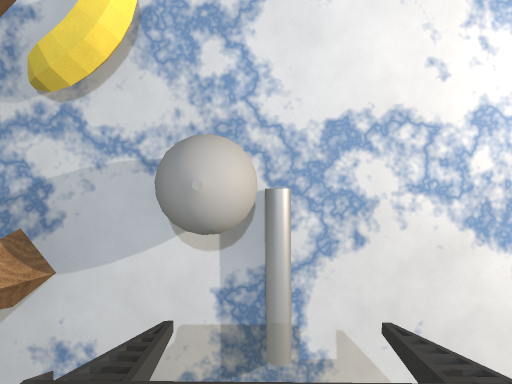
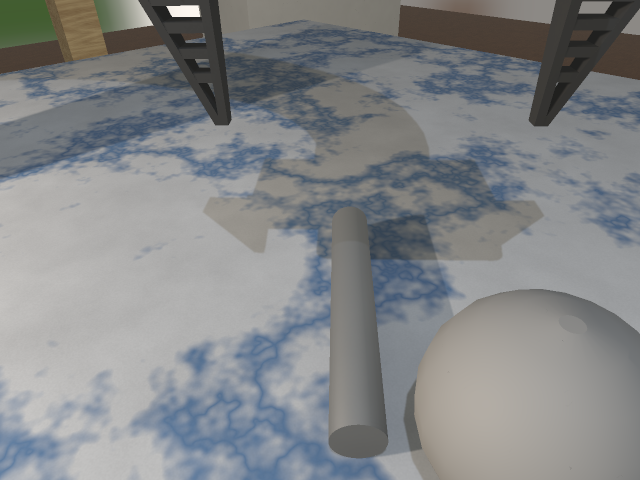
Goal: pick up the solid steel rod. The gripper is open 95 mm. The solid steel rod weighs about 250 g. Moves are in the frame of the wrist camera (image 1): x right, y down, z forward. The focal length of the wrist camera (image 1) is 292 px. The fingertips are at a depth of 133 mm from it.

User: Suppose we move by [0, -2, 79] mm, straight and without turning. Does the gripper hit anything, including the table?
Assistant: No
